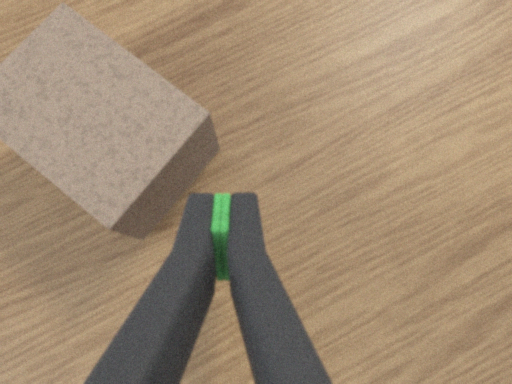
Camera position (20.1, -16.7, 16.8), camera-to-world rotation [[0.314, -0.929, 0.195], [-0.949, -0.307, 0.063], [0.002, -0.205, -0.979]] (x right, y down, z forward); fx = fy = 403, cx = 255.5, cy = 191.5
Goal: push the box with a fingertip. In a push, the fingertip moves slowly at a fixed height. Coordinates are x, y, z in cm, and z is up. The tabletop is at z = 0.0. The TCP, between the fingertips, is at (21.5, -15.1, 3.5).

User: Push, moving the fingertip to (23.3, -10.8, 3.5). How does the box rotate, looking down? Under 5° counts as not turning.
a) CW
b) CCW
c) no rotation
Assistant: c

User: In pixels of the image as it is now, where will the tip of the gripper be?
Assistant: (123, 133)

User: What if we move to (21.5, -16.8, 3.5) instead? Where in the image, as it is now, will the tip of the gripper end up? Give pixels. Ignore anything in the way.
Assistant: (273, 235)

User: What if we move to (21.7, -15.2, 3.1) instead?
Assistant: (229, 215)

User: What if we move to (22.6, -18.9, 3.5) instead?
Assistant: (340, 223)

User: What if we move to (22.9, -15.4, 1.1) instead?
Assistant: (246, 197)

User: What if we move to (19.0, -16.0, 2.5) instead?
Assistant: (225, 301)

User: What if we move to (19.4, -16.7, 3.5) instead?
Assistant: (247, 296)
